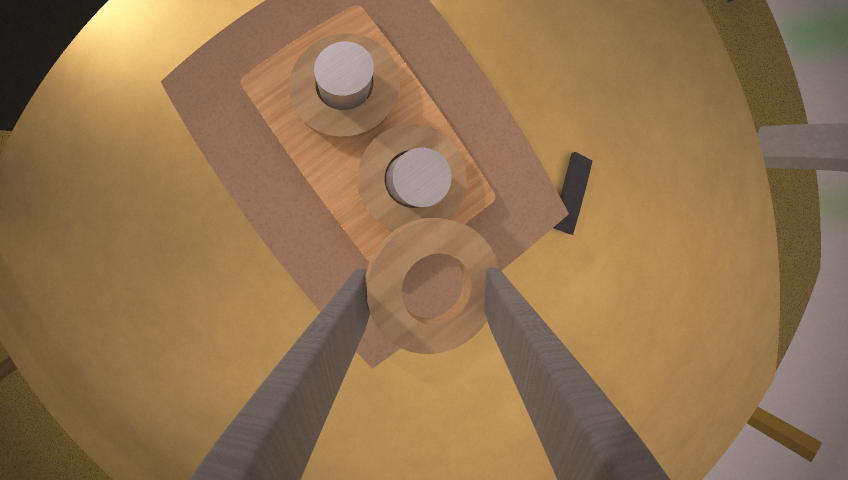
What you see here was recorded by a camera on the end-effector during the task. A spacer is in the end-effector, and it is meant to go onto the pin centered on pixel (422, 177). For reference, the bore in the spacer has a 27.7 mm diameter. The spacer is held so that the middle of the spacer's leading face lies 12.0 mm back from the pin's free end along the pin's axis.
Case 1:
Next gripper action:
Swing the spacer's rear end 5° left, pivoting on its leading end. Move the spacer 42.3 mm up in the image. Then push it straight on.
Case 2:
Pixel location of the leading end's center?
(431, 284)
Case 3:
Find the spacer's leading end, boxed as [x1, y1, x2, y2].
[364, 217, 490, 345]
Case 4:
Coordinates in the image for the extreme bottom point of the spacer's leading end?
(430, 345)
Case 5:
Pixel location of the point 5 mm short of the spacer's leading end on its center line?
(435, 287)
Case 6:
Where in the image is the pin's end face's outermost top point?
(422, 147)
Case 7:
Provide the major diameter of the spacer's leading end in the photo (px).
132 px
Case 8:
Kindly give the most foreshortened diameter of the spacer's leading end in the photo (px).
121 px
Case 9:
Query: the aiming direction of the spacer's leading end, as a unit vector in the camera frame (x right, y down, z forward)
[-0.29, -0.12, 0.95]
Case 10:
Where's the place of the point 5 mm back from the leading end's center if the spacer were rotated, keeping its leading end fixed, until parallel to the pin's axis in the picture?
(434, 288)
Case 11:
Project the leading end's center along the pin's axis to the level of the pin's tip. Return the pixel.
(424, 277)
